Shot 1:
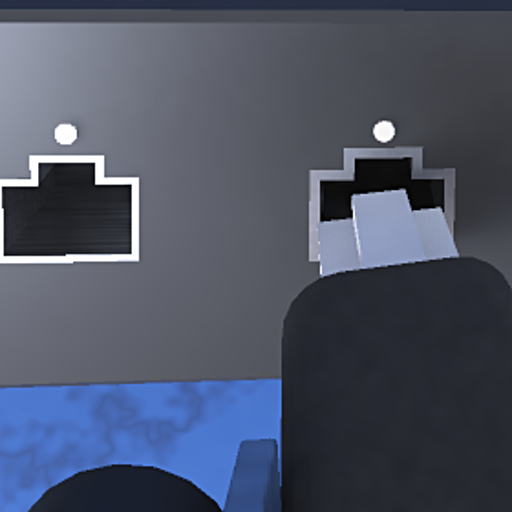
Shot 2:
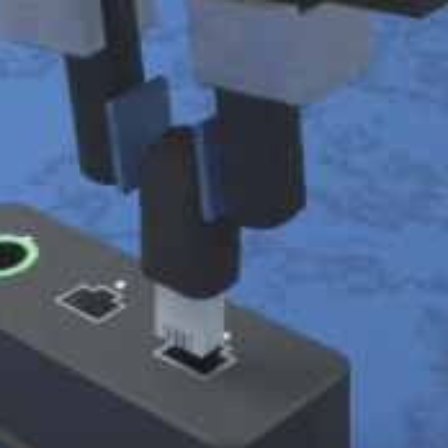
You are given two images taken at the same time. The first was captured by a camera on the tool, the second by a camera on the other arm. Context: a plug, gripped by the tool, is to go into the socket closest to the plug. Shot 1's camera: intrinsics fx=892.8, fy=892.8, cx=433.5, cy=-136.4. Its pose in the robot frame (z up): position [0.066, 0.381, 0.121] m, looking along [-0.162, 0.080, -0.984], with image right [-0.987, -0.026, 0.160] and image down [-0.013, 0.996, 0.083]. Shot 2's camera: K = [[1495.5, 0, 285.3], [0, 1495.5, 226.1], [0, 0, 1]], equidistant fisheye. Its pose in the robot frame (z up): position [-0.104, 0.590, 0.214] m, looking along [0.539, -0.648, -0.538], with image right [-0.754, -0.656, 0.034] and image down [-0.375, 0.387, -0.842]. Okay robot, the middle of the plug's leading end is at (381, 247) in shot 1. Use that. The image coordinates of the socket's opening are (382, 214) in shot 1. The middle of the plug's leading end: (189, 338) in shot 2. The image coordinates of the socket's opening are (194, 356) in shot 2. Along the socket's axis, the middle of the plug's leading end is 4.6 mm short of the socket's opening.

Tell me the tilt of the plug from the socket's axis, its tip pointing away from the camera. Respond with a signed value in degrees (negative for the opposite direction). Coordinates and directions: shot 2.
2.7
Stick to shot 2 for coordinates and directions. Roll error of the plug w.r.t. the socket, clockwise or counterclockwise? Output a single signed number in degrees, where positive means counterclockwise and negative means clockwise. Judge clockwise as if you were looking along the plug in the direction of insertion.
4.2
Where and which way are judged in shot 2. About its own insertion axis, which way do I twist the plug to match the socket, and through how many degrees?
Clockwise, through 4.2 degrees.
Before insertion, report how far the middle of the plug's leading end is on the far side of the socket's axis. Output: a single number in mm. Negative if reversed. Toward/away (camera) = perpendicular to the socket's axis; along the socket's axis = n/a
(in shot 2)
-0.5
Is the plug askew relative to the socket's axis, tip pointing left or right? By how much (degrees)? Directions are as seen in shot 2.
3.4° left
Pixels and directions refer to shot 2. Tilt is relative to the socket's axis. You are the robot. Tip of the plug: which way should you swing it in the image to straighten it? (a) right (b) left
a
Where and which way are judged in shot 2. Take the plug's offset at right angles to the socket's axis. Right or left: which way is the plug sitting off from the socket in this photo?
left
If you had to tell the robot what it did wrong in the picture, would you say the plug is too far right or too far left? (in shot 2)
I'd say it's too far left.
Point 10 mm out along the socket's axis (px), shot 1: (385, 268)
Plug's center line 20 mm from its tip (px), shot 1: (410, 384)
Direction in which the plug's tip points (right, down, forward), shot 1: [-0.16, -0.07, 0.98]
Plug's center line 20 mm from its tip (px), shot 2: (190, 252)
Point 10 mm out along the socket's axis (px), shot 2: (192, 313)
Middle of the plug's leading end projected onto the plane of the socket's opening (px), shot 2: (190, 358)
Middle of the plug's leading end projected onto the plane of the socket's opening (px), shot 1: (379, 224)
